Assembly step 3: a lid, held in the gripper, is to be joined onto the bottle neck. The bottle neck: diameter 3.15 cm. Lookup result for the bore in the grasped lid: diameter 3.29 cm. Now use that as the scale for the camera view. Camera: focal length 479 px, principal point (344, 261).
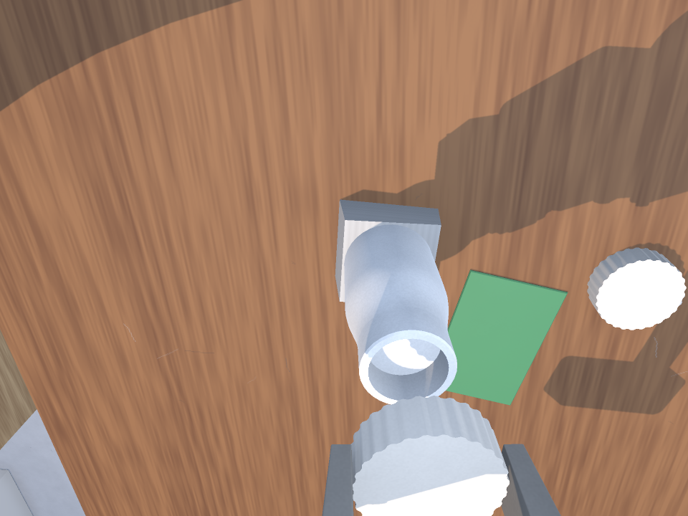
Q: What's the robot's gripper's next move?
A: It's lined up and straight, so slide it straight on.
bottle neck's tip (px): (408, 371)
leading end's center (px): (422, 449)
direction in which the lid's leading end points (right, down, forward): [-0.01, -0.47, 0.88]
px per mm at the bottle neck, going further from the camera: 2.4
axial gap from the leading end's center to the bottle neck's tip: 0.031 m
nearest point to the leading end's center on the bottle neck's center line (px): (423, 449)
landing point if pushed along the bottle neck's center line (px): (407, 371)
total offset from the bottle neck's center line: 0.000 m
